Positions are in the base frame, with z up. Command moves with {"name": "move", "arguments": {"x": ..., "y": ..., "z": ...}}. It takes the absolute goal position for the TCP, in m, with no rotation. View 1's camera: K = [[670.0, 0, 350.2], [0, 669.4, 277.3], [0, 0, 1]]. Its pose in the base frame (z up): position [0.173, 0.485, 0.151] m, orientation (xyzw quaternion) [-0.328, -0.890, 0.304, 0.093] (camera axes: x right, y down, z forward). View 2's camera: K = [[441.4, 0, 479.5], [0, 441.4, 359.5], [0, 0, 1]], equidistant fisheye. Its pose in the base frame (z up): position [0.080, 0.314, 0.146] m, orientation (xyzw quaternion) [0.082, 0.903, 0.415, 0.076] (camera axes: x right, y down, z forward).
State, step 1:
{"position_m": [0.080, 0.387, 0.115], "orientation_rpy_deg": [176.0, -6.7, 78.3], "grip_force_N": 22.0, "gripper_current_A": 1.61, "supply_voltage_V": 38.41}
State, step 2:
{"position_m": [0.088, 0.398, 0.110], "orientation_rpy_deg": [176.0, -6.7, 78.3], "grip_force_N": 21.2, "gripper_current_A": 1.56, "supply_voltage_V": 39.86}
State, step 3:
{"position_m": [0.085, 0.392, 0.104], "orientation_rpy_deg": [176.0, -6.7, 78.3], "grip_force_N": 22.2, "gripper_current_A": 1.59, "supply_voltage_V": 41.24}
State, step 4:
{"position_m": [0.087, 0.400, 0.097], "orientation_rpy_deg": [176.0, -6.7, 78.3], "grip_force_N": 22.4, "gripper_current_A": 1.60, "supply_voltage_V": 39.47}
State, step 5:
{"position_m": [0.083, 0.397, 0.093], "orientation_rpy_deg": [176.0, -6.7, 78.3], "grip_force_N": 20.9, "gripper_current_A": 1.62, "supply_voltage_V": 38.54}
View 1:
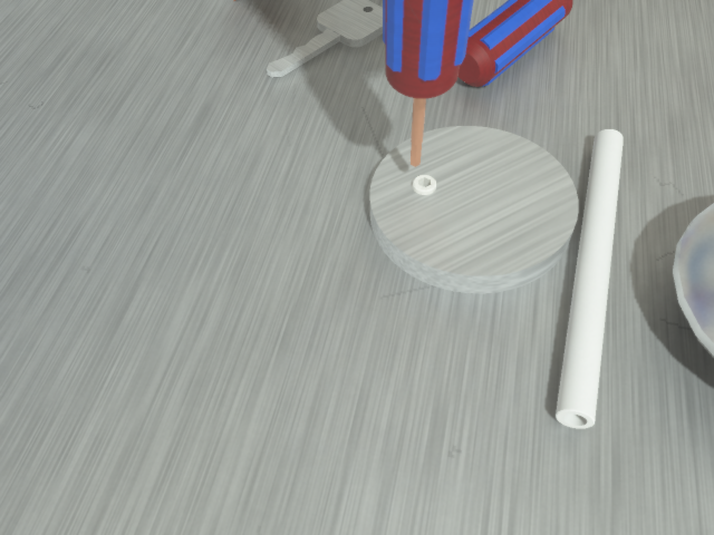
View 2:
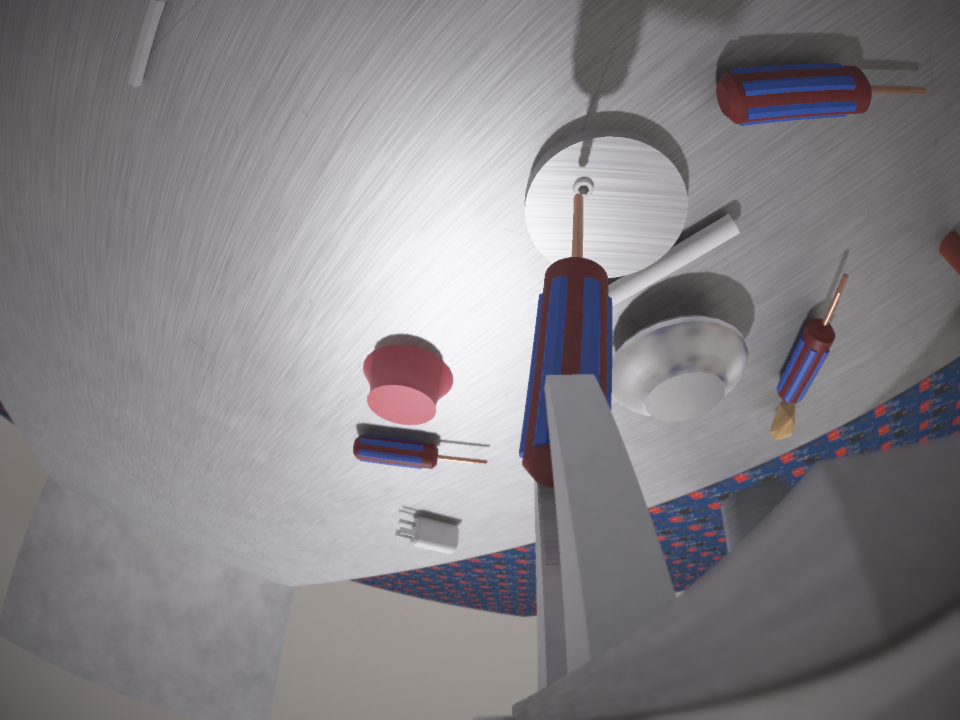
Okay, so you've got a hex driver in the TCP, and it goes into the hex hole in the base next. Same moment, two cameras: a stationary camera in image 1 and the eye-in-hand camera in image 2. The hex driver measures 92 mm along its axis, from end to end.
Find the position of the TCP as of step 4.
[0.087, 0.400, 0.097]

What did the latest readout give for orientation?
[176.0, -6.7, 78.3]

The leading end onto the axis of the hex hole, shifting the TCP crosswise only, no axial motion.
{"name": "move", "arguments": {"x": 0.081, "y": 0.399, "z": 0.093}}
